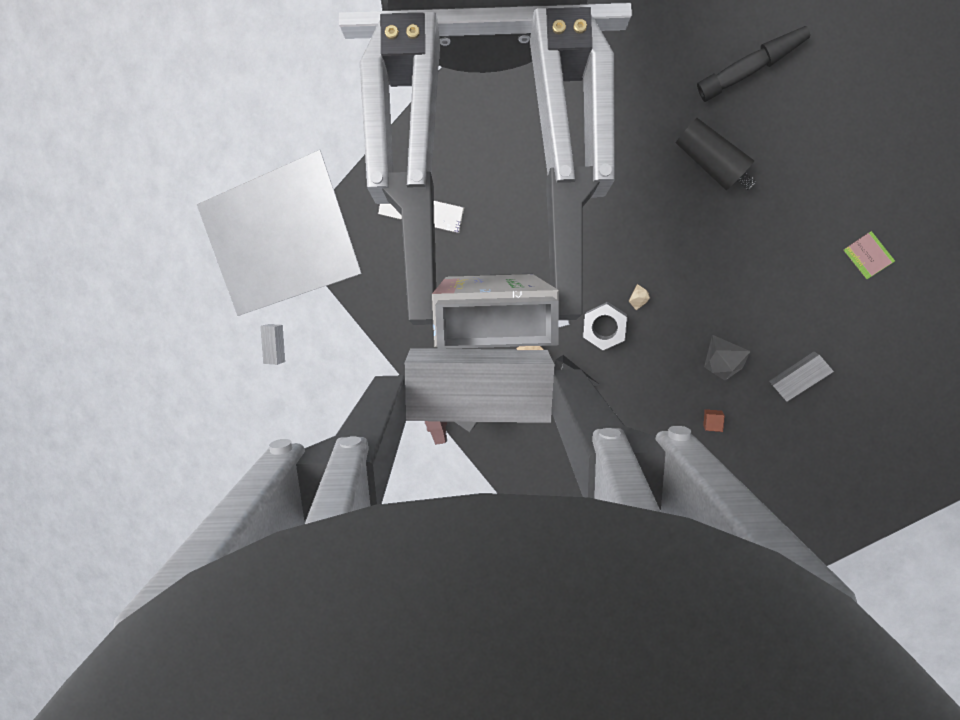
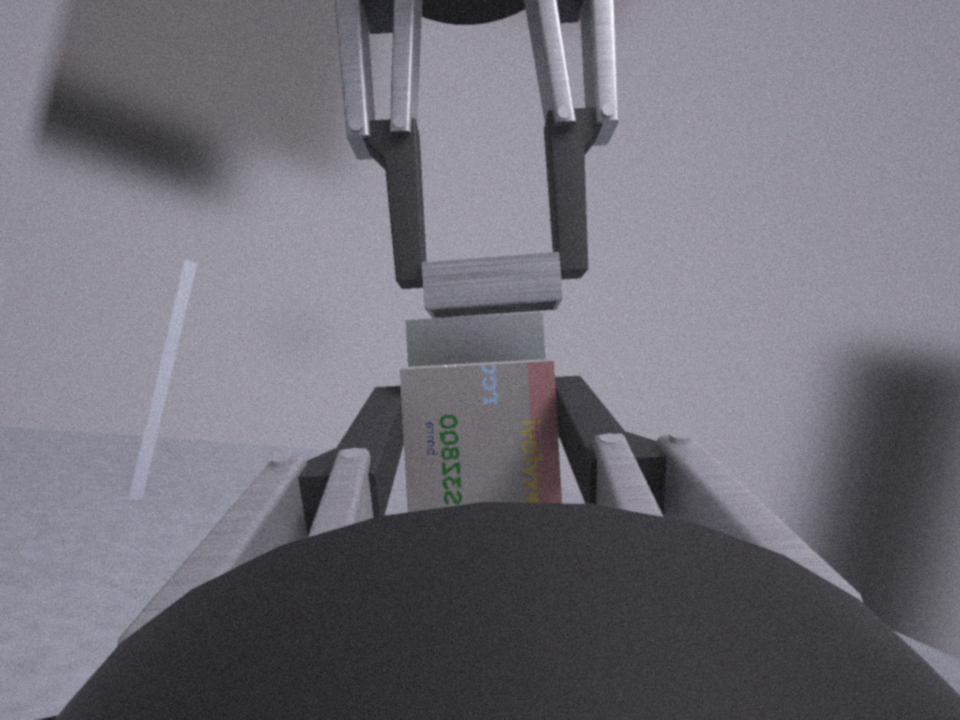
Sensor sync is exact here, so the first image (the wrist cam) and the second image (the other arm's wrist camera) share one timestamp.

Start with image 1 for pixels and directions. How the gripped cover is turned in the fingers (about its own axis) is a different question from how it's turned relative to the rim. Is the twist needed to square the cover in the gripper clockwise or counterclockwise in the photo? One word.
counterclockwise

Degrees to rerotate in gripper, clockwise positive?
-2.8°

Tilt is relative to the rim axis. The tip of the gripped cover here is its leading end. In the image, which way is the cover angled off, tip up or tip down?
Tip up

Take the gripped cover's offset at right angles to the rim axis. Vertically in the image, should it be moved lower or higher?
Higher

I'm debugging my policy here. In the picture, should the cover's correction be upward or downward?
Upward

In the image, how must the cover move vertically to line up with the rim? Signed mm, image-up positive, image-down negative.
+16.6 mm

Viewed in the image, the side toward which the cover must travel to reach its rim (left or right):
Right

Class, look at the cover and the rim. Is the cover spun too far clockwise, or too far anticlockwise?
clockwise
